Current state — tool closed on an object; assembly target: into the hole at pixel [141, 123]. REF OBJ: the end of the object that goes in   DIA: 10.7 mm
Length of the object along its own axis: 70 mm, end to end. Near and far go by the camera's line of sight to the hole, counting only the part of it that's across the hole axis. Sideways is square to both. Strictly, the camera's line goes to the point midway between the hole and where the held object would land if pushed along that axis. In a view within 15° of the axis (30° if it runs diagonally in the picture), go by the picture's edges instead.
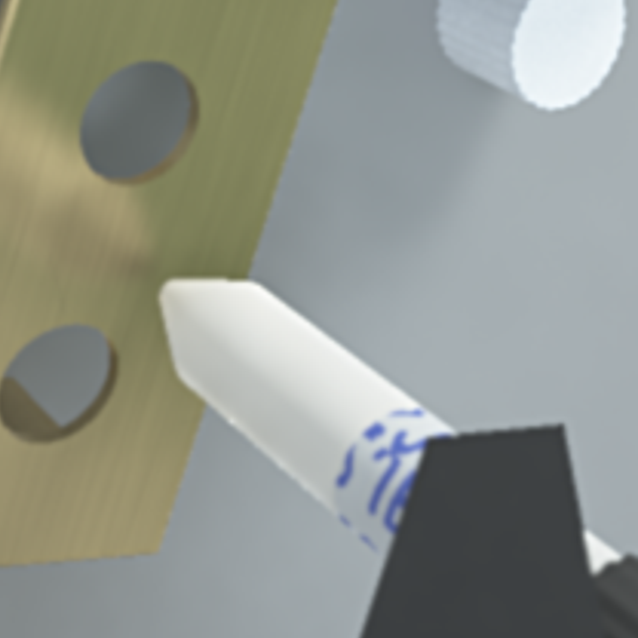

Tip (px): [172, 293]
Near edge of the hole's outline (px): [97, 88]
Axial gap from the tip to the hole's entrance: 3 mm
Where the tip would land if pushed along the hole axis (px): [155, 279]
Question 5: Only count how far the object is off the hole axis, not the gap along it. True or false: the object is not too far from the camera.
False
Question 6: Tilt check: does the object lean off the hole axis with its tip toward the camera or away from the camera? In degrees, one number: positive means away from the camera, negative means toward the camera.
0.0
